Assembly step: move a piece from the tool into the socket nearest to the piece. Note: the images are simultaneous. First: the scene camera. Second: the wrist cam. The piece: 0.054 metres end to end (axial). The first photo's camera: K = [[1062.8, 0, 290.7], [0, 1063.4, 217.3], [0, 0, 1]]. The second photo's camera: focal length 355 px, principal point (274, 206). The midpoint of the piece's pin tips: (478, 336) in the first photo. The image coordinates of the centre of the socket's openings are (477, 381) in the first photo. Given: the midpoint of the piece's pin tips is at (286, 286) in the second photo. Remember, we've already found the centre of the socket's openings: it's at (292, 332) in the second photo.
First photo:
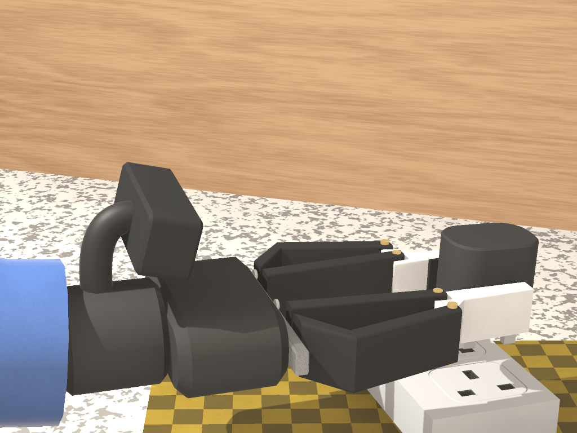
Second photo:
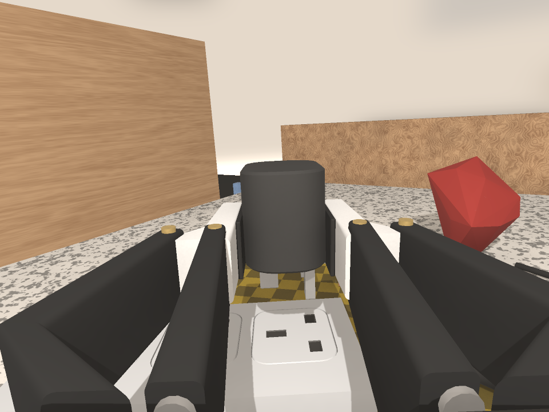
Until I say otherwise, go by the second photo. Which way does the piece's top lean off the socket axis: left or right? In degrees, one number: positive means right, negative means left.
0.9

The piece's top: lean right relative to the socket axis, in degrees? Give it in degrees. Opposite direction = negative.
0.9

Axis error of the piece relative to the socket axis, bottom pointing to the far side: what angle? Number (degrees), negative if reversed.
-1.4
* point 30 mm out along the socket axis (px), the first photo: (481, 327)
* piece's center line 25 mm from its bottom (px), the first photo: (483, 290)
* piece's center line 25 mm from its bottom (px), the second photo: (284, 232)
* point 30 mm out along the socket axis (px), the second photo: (289, 273)
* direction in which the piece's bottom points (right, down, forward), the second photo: [0.04, 0.98, 0.21]
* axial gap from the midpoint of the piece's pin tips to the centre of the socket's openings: 24.1 mm
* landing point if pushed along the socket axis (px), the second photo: (288, 333)
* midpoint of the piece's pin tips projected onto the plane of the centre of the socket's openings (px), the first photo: (474, 379)

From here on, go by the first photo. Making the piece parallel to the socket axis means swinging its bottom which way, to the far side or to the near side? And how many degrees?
near side, 0.1°

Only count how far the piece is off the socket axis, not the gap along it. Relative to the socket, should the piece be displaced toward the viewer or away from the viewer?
Toward the viewer
